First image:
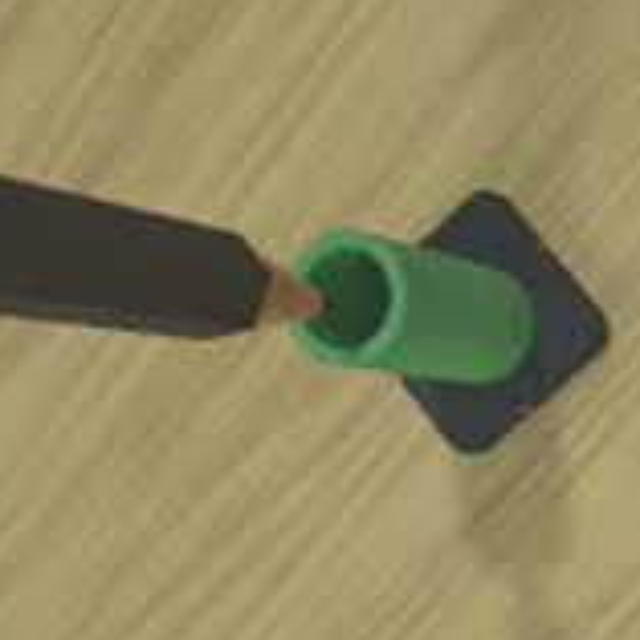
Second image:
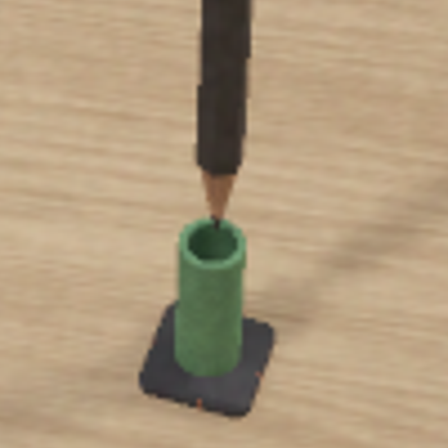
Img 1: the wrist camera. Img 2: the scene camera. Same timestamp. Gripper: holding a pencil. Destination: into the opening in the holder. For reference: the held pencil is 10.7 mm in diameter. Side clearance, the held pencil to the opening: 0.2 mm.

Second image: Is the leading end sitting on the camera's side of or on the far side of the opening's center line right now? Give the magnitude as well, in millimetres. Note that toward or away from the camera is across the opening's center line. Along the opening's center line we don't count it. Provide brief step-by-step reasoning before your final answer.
The second image: leading end at x=216, y=228, opening at x=212, y=241
The first image: leading end at x=333, y=307, opening at x=342, y=297
Let g be the gap along the axis, d the offset away from the second image's camera, and s the offset to the right in the second image
s ≈ 0.7 mm
In the second image it looks 2.9 mm out along the axis: 0.64 g + 0.77 d = 2.9
In the first image it looks 0.7 mm out along the axis: 0.46 g - 0.82 d + 0.35 s = 0.7
Solving: g = 3.1 mm, d = 1.2 mm
So: 1.2 mm to the far side
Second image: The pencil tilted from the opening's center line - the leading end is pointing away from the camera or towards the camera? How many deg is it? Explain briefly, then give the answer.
If it were straight, the pencil would be seen about 40° from end-on
It's seen about 40° from end-on
Its tail end leans 40 - 40 = 0°
So: 0 degrees
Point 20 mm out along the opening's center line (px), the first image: x=249, y=279
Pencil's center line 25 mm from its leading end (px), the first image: x=210, y=285
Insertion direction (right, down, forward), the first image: [0.45, 0.01, 0.89]
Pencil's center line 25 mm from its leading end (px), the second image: x=220, y=152
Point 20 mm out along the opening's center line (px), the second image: x=215, y=182
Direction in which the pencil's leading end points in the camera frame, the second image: [0.05, 0.70, 0.71]
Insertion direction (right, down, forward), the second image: [0.06, 0.70, 0.71]
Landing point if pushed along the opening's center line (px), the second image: x=215, y=237
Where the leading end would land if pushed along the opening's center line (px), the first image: x=347, y=309
